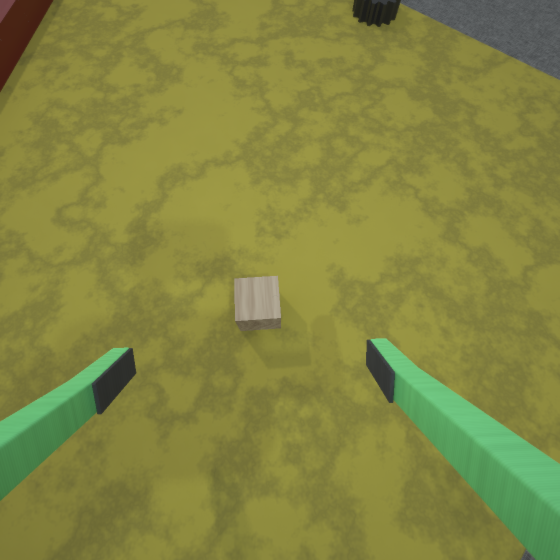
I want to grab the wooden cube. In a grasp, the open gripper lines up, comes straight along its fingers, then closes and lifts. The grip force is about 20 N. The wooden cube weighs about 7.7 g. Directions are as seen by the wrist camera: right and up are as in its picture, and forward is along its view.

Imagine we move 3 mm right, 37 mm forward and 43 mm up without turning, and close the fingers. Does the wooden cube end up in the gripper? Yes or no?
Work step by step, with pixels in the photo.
Open fingertips: (175, 259) and (351, 254)
Their height above the table: 30 mm
Way in: clear.
Between the pads: nothing. They close 5 mm to the side of it.
Answer: No

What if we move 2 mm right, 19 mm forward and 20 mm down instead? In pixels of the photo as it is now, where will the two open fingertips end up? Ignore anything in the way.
(158, 391) and (357, 383)

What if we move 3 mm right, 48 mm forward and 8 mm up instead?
(183, 323) and (347, 317)

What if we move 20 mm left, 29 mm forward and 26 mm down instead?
(123, 396) and (310, 389)

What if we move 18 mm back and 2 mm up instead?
(109, 367) and (380, 357)

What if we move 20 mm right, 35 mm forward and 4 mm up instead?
(206, 333) and (384, 327)
